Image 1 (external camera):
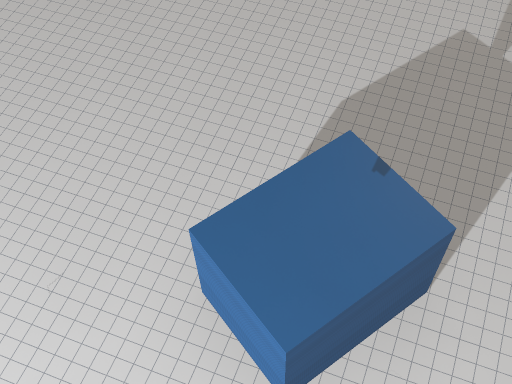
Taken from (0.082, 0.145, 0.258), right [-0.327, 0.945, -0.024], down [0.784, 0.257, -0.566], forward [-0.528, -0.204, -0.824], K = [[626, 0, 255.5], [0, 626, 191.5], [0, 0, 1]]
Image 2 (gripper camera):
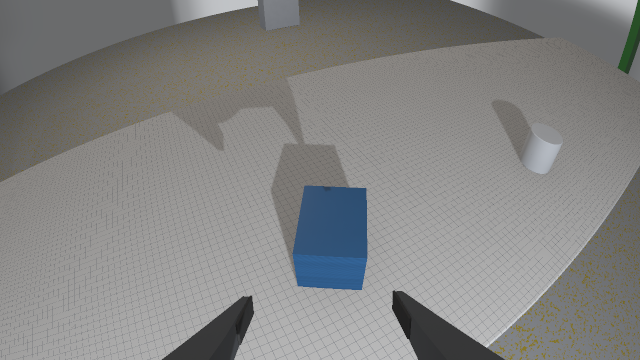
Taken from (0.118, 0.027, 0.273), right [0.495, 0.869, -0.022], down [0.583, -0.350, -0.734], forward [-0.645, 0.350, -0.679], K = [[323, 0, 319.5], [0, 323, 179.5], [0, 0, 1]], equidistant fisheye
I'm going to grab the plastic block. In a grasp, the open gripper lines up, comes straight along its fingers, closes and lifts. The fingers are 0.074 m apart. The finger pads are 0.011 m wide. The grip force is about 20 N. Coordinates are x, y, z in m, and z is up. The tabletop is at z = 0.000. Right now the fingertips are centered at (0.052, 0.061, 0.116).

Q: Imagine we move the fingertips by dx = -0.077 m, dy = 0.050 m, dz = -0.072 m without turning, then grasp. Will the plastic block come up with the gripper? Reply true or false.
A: true

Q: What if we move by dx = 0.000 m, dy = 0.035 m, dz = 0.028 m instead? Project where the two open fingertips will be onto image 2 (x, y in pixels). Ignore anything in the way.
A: (309, 248) and (453, 239)

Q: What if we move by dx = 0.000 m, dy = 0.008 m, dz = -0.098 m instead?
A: (287, 351) and (380, 347)

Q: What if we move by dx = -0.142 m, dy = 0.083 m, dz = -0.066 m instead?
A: (288, 182) and (360, 180)

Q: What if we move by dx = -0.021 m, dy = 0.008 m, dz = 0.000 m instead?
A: (252, 269) and (382, 265)
